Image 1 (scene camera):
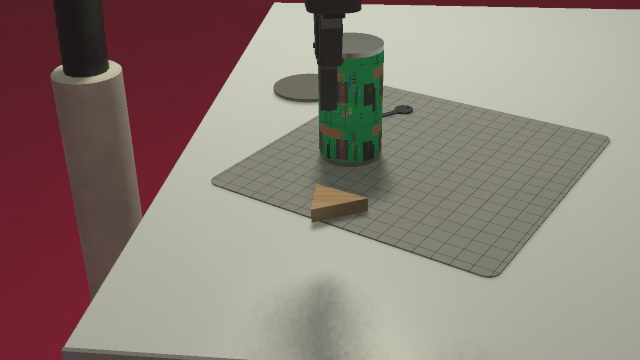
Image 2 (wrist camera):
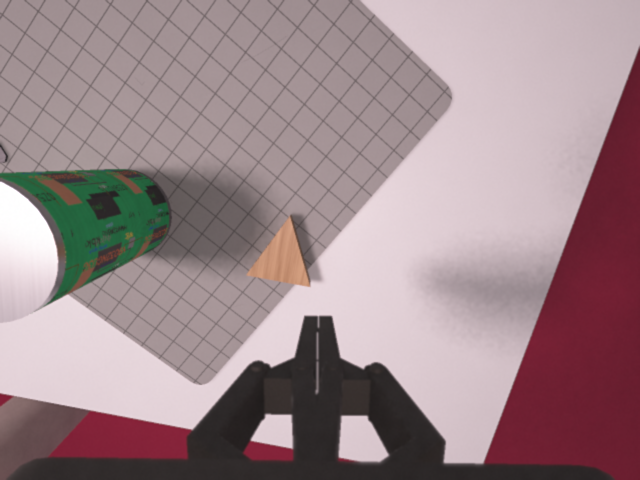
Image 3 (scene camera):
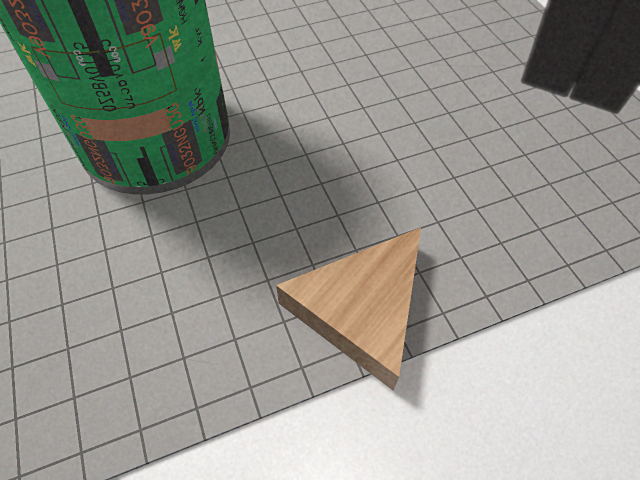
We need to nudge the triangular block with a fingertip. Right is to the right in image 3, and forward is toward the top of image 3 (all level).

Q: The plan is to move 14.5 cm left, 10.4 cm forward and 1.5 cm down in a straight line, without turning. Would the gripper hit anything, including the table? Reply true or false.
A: true
